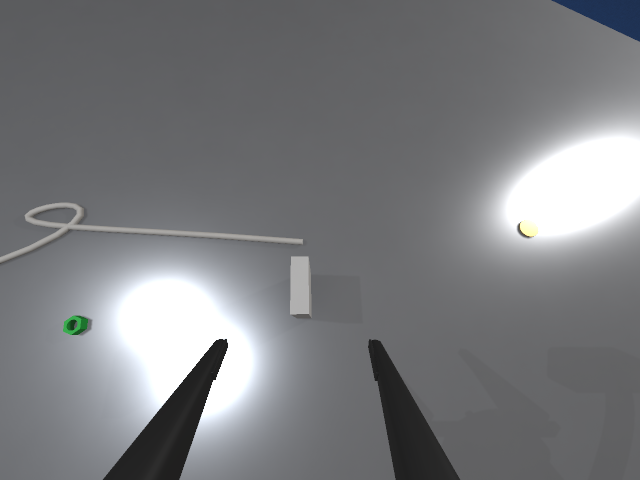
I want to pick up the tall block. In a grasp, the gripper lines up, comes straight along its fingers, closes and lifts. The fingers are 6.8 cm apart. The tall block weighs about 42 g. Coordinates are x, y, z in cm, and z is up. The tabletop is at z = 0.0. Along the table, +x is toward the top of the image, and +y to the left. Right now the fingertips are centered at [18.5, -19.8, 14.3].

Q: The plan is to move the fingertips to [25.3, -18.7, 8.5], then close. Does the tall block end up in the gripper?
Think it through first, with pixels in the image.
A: Open fingertips: [248, 244] and [336, 245]
Their height above the table: 8.5 cm
Way in: clear.
Between the pads: nothing. They close 1.5 cm to the side of it.
Answer: No

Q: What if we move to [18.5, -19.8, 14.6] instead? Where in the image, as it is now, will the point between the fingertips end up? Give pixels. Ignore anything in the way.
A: [297, 342]

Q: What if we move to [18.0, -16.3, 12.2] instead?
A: [238, 349]

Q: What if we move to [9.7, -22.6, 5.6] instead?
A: [345, 475]

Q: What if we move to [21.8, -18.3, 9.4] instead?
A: [283, 288]
